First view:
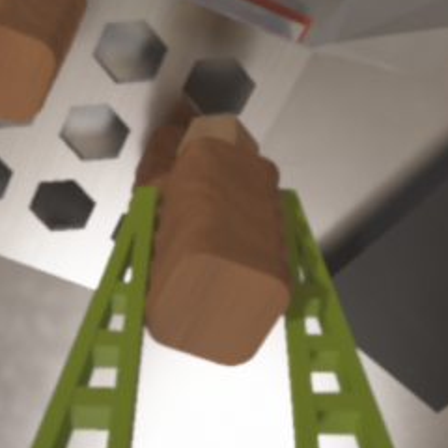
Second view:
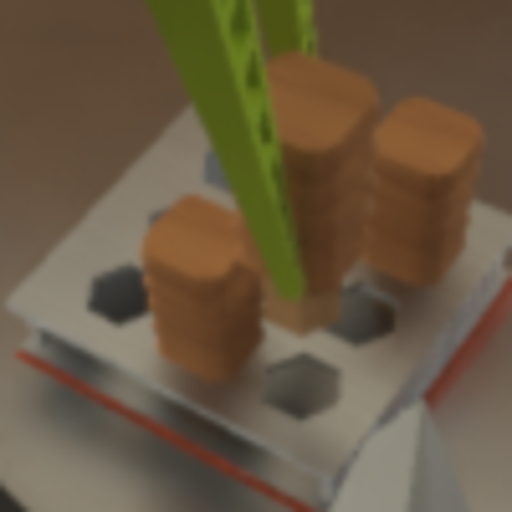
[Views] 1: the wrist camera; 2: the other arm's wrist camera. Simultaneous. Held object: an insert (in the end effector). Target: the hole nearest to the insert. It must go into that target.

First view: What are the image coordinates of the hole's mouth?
(218, 88)
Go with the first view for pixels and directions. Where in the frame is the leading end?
(218, 145)
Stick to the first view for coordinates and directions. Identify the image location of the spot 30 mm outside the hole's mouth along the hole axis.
(217, 149)
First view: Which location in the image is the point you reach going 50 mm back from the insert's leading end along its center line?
(216, 307)
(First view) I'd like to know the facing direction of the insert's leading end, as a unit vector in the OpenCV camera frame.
[0.02, -0.39, 0.92]
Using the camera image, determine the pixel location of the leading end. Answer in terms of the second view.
(302, 304)
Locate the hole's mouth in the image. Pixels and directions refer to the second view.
(302, 385)
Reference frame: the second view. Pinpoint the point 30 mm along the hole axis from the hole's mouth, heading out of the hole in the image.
(302, 298)
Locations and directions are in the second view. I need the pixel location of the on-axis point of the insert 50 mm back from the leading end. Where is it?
(303, 106)
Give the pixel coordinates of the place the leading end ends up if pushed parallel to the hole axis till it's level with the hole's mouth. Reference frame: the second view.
(302, 386)
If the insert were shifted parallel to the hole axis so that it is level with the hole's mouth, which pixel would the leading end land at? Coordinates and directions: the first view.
(219, 88)
